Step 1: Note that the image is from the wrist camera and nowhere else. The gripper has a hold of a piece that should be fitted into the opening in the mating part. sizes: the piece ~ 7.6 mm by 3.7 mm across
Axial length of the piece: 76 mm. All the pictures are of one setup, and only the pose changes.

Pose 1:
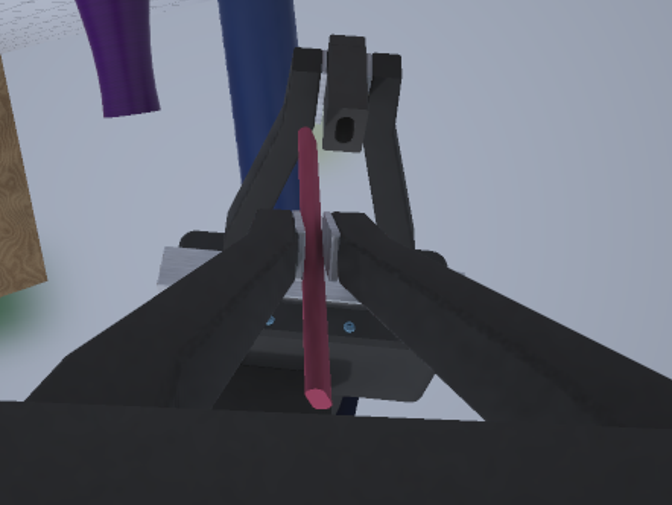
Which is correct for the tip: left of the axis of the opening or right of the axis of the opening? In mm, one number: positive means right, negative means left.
-9.7
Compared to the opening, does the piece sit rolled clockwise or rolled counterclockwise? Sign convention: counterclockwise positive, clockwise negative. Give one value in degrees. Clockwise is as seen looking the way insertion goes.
23
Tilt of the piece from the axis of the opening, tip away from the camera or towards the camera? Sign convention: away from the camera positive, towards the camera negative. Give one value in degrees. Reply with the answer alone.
0
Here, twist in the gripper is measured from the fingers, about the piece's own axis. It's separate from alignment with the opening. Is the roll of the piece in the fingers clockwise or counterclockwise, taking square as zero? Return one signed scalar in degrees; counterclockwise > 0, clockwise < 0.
23
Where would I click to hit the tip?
(307, 138)

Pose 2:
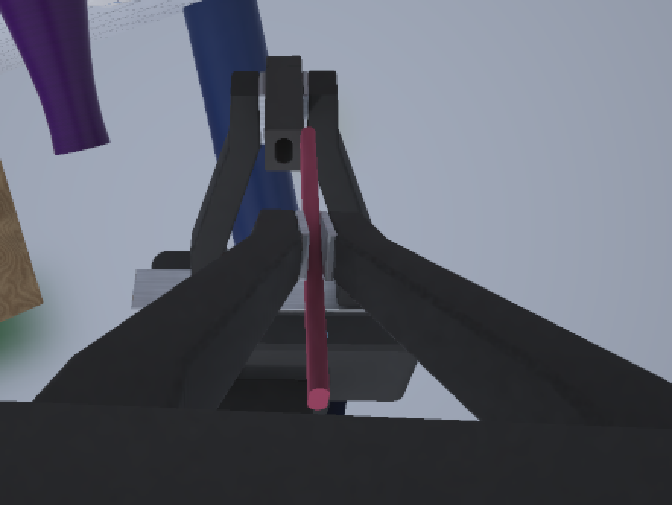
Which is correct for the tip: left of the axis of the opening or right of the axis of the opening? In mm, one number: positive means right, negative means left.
6.3
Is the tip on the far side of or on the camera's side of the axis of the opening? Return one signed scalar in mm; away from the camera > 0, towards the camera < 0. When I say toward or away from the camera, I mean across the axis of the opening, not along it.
-6.0
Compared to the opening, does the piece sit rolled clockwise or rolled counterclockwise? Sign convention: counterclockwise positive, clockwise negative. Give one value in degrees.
-3
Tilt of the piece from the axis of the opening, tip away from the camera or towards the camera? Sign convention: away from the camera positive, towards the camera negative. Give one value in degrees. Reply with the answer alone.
1
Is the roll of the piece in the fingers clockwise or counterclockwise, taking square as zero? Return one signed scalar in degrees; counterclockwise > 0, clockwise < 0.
0
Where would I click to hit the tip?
(307, 138)

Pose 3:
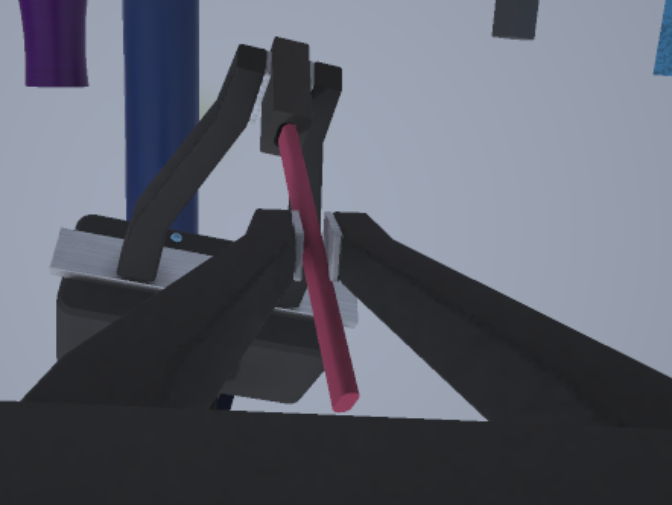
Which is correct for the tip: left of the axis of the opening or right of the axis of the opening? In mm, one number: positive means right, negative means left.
0.4
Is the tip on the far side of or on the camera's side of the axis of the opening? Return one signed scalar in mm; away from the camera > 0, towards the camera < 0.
-1.4
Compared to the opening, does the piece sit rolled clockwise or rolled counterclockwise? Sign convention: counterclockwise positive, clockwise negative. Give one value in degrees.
0
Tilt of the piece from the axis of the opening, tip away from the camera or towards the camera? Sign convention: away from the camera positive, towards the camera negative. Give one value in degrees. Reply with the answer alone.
-2
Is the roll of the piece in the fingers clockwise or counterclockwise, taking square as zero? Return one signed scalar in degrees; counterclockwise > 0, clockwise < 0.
-13
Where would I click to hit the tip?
(287, 135)
